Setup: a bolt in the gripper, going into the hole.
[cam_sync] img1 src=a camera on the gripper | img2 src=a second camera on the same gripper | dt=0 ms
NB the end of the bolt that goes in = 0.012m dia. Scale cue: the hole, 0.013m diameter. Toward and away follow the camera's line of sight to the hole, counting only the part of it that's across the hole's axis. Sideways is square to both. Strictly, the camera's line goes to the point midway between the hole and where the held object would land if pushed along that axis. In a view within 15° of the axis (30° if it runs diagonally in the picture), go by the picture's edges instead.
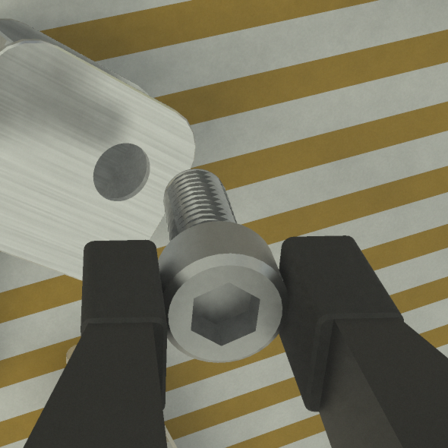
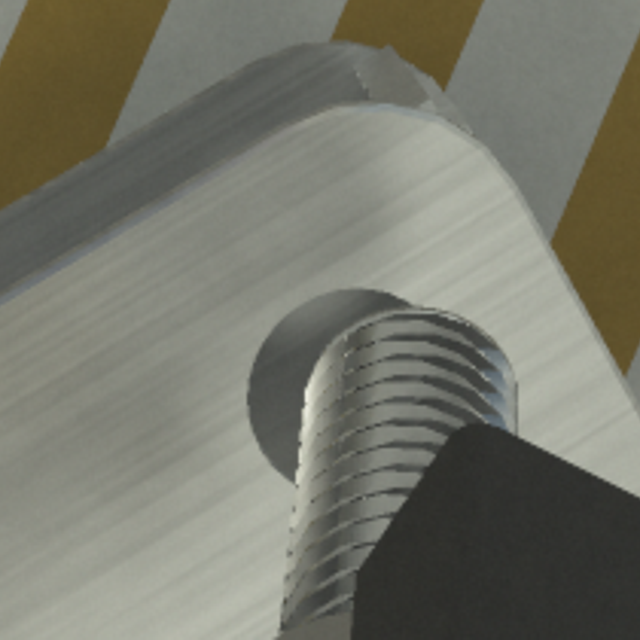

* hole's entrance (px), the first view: (121, 172)
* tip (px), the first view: (194, 196)
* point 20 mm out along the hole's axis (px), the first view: (161, 209)
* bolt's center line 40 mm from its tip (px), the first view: (223, 309)
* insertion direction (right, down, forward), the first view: [-0.34, -0.48, 0.81]
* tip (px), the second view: (413, 393)
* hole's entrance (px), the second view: (351, 392)
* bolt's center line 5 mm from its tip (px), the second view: (409, 448)
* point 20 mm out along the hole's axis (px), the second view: (395, 496)
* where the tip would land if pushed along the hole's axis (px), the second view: (363, 291)
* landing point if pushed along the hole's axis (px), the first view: (147, 157)

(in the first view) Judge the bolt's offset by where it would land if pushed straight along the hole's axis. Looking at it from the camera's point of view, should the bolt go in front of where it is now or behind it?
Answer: front

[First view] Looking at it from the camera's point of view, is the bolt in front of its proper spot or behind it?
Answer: behind

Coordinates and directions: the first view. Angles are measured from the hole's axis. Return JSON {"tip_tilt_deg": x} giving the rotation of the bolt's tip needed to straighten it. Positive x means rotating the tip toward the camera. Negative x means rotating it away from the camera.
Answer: {"tip_tilt_deg": 15}

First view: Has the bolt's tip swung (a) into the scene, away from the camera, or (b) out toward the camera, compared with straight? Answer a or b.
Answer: a

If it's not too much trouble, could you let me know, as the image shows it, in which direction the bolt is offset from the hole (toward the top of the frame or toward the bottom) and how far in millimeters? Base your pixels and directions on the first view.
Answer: Toward the top of the frame, 5.9 mm

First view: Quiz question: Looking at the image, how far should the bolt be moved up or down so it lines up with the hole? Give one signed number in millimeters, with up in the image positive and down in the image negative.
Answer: -5.9 mm

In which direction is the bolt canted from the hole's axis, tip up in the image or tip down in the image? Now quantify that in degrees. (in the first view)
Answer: up, 14°

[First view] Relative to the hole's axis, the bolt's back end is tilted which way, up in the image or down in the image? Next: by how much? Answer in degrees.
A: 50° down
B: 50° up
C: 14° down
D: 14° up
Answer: C
